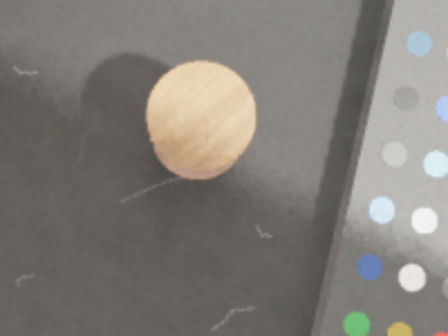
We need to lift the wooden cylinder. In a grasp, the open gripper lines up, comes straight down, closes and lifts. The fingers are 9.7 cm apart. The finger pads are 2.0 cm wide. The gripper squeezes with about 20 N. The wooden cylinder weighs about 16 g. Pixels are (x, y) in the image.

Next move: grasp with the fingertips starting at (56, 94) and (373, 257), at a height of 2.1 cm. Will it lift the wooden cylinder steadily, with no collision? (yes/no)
yes
